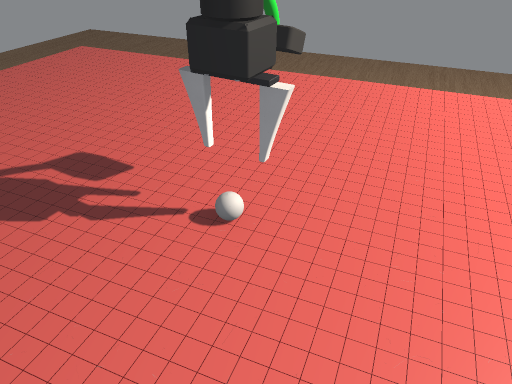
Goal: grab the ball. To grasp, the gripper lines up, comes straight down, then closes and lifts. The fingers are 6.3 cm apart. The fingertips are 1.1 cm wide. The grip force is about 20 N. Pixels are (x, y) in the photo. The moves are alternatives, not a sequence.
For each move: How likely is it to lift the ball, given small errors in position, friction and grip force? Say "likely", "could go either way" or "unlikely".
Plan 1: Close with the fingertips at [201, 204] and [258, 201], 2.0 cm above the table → could go either way
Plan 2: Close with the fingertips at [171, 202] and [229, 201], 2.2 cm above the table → unlikely
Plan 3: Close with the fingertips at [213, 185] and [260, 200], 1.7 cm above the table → unlikely
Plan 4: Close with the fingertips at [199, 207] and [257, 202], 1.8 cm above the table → likely
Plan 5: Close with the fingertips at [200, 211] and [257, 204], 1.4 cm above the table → likely
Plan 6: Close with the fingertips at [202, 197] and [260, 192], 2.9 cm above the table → unlikely
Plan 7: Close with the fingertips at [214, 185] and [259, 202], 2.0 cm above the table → unlikely
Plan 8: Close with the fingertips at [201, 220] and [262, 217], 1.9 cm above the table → unlikely
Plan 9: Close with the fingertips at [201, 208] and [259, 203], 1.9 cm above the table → likely
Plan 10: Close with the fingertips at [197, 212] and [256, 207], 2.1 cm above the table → unlikely
